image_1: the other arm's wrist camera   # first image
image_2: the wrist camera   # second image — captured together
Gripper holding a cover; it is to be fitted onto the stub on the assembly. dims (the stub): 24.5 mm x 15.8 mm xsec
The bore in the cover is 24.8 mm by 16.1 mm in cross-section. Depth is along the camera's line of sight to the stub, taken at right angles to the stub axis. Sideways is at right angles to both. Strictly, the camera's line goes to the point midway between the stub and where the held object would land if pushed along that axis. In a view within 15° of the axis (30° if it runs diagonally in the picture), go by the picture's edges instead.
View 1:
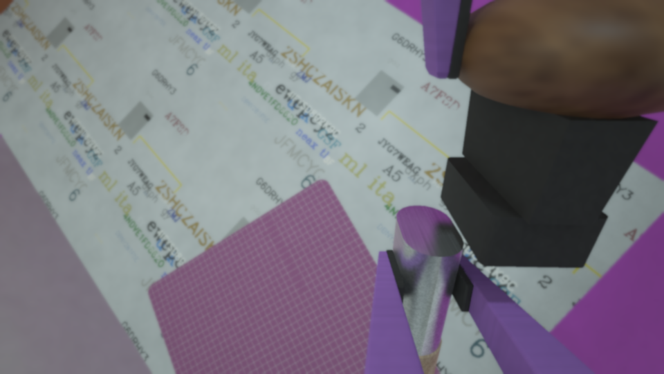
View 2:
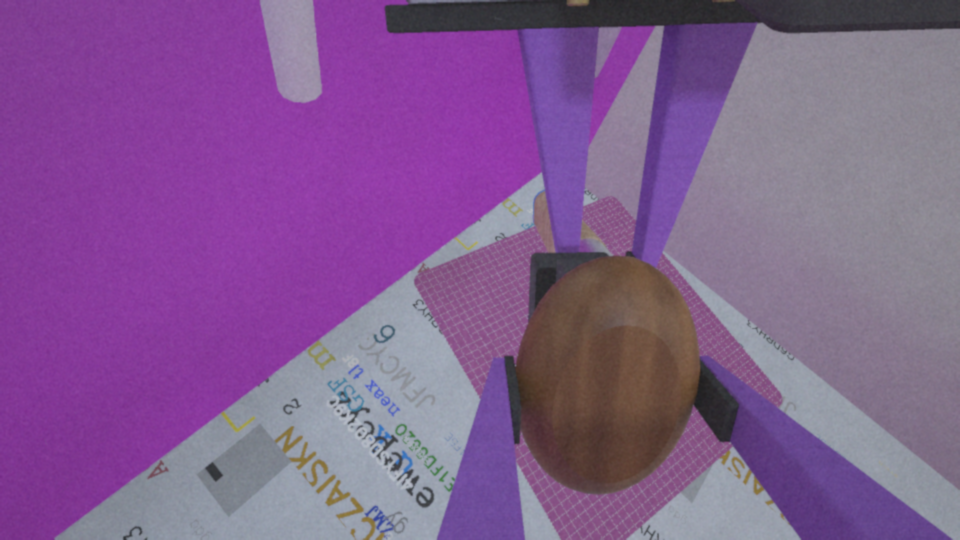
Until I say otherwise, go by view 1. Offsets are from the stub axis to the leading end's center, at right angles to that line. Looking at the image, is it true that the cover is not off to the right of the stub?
No
